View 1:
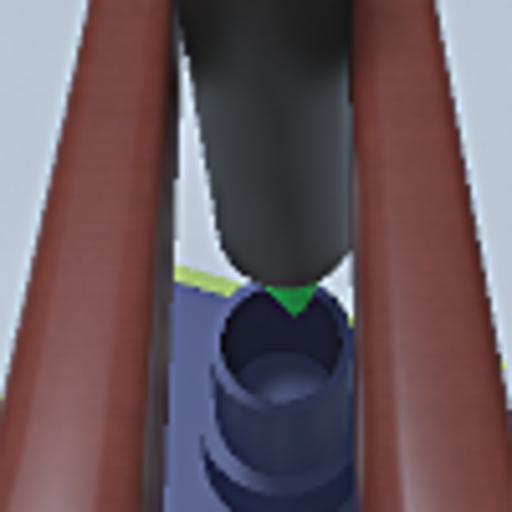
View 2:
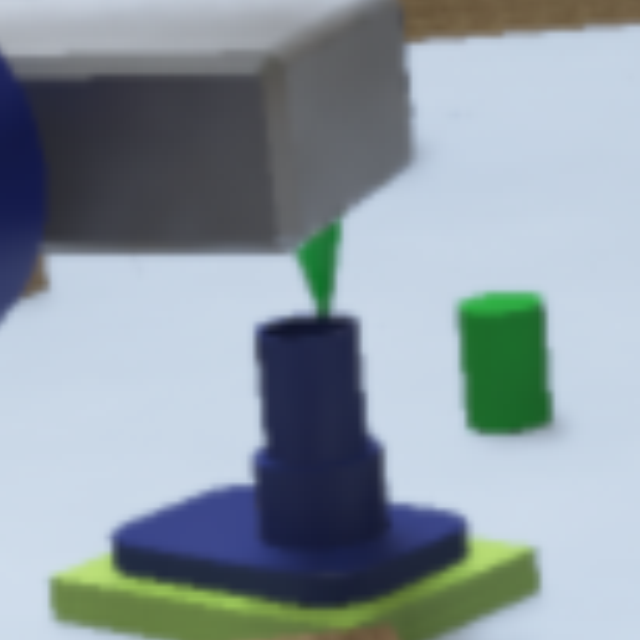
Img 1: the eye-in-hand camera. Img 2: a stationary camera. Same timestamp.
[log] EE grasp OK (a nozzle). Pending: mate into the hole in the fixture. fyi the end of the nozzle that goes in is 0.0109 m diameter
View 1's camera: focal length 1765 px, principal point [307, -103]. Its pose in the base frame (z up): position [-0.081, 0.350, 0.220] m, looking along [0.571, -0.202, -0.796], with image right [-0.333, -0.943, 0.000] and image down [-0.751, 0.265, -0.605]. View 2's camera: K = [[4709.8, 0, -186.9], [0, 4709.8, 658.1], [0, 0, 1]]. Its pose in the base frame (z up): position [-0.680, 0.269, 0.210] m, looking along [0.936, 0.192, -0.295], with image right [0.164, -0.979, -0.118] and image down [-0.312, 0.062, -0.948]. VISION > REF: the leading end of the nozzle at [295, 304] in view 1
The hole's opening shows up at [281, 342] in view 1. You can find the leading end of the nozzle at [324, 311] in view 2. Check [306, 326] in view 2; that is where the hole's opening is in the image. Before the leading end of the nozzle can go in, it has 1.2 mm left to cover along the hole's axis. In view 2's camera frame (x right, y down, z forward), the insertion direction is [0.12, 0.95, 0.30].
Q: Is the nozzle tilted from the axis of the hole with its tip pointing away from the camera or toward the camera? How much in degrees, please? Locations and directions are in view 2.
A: 0°

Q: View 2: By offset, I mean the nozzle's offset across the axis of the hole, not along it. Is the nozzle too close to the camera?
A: No.

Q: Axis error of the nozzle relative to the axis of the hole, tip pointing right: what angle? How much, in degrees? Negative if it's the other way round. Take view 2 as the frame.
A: 2

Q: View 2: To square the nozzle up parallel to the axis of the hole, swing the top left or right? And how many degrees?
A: right, 2°

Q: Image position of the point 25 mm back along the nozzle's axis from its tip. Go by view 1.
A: [283, 195]

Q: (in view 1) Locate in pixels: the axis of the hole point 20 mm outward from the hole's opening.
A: [278, 258]

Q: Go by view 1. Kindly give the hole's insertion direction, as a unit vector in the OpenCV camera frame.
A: [0.00, 0.61, 0.80]

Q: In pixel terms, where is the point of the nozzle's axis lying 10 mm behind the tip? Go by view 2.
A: [316, 245]

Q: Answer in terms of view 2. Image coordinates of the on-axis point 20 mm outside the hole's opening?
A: [294, 192]

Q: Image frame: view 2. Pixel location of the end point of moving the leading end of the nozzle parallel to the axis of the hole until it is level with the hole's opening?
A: [325, 319]

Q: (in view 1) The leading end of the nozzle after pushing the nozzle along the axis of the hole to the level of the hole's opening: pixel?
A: [295, 308]

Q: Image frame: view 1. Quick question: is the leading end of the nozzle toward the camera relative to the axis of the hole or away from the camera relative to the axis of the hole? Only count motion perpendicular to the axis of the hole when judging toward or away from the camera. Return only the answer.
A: away

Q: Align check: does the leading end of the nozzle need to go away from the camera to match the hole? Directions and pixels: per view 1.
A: no
